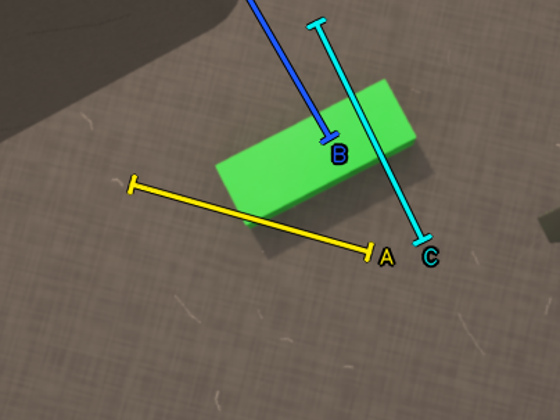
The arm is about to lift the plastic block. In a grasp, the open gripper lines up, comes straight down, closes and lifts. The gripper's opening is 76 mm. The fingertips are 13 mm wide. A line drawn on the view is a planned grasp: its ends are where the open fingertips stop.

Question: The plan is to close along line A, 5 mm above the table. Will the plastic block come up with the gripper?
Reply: No.
